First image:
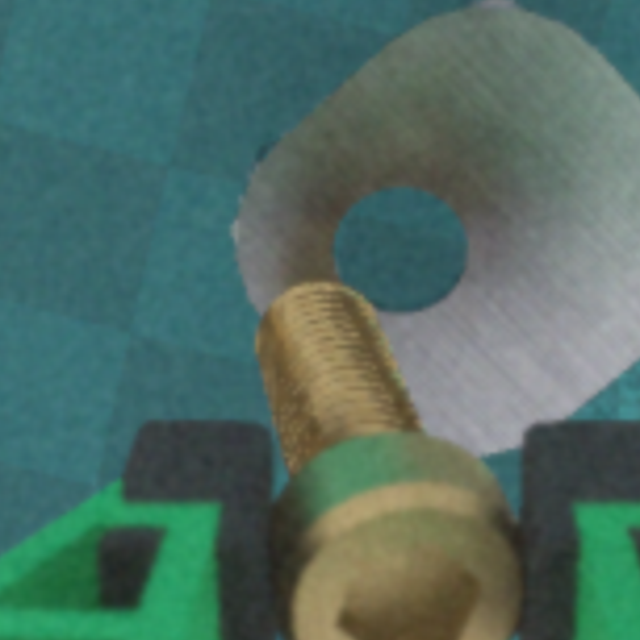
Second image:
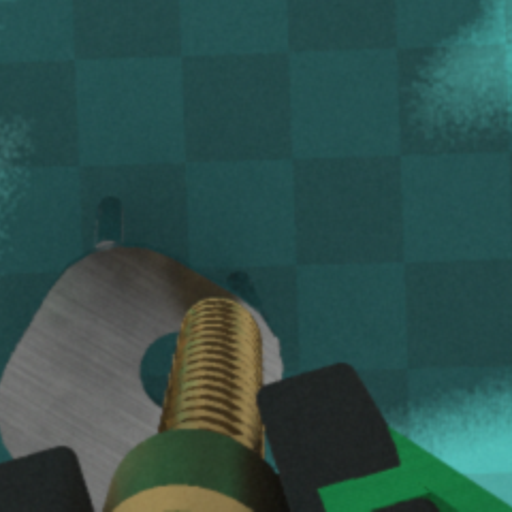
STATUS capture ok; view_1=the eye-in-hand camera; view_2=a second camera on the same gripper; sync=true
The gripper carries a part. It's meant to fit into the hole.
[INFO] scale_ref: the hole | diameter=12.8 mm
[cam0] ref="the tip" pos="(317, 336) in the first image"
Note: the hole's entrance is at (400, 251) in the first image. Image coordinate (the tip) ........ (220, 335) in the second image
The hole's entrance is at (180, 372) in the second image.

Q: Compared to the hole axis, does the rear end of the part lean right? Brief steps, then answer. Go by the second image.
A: Tip at (220, 335)
30 mm back along its center line: (206, 483)
If it were straight, that would be at (264, 487)
The difference has a component of 55.8 px left
At about 9.79 px/mm, that's 55.8 / 9.79 = 5.7 mm
Its rear end leans asin(5.7 / 30) = 11° that way, so its tip points right
Final answer: no
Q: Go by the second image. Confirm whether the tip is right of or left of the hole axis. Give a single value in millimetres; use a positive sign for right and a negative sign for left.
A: 7.1
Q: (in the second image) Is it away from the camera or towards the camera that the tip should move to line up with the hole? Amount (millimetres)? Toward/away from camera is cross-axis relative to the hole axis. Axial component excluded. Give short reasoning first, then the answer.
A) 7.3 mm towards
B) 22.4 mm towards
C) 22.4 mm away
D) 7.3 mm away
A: The second image: tip at (220, 335), hole at (180, 372)
The first image: tip at (317, 336), hole at (400, 251)
Let g be the gap along the axis, d the offset away from the second image's camera, and s the offset to the right in the second image
s ≈ 7.1 mm
In the second image it looks -4.0 mm out along the axis: 0.5 g + 0.86 d - 0.05 s = -4.0
In the first image it looks 7.9 mm out along the axis: 0.33 g - 0.94 d - 0.09 s = 7.9
Solving: g = 5.2 mm, d = -7.3 mm
Final answer: D
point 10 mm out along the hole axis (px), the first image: (401, 288)
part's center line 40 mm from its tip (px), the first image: (397, 572)
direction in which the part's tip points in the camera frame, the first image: [-0.19, -0.36, 0.91]
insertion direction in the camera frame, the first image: [0.00, -0.31, 0.95]
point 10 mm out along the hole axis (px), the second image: (186, 413)
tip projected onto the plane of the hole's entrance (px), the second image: (215, 317)
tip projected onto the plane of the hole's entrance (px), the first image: (319, 315)
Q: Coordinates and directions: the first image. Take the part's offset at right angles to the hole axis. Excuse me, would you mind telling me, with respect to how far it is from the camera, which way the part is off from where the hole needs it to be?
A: Too far from the camera
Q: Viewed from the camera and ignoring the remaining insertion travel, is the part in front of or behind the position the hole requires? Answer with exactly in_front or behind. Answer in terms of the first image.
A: behind
